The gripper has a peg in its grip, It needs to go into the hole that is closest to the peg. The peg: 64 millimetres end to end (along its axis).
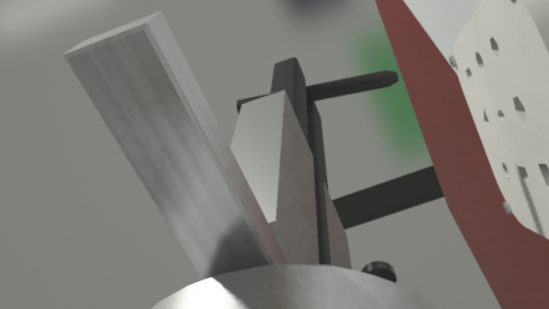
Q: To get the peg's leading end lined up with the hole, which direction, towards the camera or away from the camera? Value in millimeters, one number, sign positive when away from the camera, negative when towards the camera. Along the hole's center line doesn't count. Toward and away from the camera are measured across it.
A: 0.4
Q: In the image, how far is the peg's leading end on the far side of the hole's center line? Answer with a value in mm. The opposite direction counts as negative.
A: -0.4
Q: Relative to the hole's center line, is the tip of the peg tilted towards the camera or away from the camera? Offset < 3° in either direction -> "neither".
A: neither
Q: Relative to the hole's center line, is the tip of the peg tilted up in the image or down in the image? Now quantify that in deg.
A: down, 5°
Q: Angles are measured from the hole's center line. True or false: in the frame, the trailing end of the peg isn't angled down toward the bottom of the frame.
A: True
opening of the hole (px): (479, 61)
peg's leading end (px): (397, 76)
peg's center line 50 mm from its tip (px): (272, 101)
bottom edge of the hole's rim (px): (483, 71)
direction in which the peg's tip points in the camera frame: [0.96, -0.21, -0.17]
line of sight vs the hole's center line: 75°
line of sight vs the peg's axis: 86°
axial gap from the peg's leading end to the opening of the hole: 29.9 mm
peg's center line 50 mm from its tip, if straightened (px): (274, 112)
